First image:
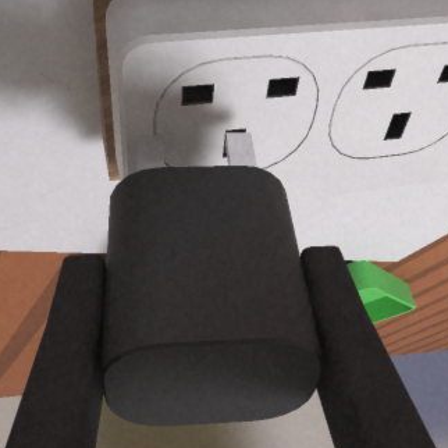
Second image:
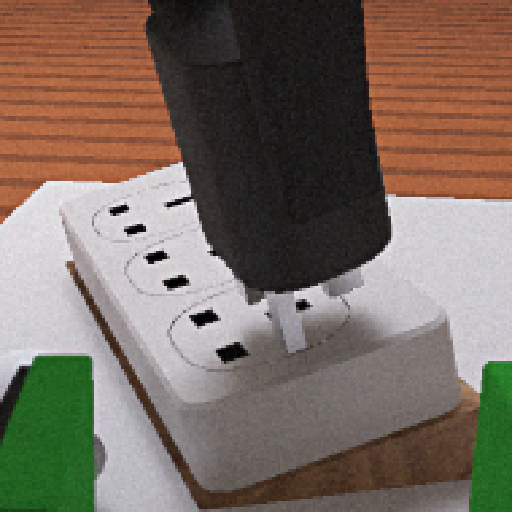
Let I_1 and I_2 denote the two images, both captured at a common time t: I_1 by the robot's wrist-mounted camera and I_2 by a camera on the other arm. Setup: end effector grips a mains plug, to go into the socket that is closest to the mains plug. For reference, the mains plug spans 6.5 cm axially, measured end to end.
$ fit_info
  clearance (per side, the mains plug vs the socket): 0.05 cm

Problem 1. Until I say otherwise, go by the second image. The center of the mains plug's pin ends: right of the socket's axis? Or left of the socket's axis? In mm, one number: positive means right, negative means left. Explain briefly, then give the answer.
Tip at (312, 303), socket at (257, 320)
Gap along the axis ≈ 5.1 mm
Pushed straight in, it lands at (316, 324)
Its miss has a component of 57.0 px right
Scale that way ≈ 4.59 px/mm
Offset = 57.0 / 4.59 = 12.4 mm
Answer: +12.4

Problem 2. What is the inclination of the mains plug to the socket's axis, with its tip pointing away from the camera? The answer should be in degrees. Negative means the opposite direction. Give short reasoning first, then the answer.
Tip at (312, 303)
10 mm back along its center line: (302, 264)
If it were straight, that would be at (302, 260)
The difference has a component of 3.0 px toward the camera
At about 1.8 px/mm, that's 3.0 / 1.8 = 1.7 mm
Its tail end leans asin(1.7 / 10) = 10° that way, so its tip points away from the camera
Answer: +10

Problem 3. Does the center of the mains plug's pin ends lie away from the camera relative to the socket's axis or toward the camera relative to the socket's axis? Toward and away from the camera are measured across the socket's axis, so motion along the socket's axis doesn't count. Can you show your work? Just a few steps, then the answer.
The second image: tip at (312, 303), socket at (257, 320)
The first image: tip at (194, 167), socket at (236, 121)
Let g be the gap along the axis, d the offset away from the second image's camera, and s the offset to the right in the second image
s ≈ 12.4 mm
In the second image it looks 0.7 mm out along the axis: 0.91 g + 0.41 d - 0.01 s = 0.7
In the first image it looks -14.8 mm across the axis (right is positive): 0.81 d - 0.58 s = -14.8
Solving: g = 5.1 mm, d = -9.4 mm
Answer: toward
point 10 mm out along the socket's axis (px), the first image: (246, 147)
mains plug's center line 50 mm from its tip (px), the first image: (207, 323)
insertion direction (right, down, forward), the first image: [-0.24, -0.78, 0.57]
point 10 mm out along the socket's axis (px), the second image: (247, 280)
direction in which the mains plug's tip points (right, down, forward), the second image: [0.25, 0.78, 0.58]
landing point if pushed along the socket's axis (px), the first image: (190, 154)

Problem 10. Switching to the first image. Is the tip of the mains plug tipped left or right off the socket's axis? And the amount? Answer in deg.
right, 8°

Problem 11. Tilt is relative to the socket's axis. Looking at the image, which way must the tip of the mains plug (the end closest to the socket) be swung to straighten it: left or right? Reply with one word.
left

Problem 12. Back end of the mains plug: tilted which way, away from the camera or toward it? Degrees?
Toward the camera, 6°
